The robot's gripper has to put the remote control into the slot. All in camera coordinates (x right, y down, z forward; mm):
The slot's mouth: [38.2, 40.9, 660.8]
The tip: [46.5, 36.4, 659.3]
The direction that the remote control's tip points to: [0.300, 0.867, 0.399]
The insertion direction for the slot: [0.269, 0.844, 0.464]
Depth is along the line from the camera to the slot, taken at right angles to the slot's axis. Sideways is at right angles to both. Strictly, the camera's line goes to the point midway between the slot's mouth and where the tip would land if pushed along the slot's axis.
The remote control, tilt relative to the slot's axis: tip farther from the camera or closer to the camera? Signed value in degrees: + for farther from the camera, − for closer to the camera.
-4
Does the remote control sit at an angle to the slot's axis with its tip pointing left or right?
right
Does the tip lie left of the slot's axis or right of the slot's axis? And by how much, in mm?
right, 9 mm
